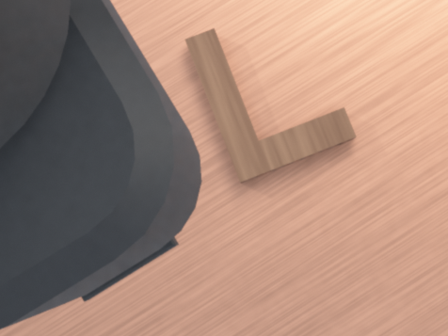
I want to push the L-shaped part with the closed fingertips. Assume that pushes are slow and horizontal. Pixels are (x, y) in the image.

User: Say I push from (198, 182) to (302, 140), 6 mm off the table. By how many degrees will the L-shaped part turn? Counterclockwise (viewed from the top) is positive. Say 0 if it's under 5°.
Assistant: 42
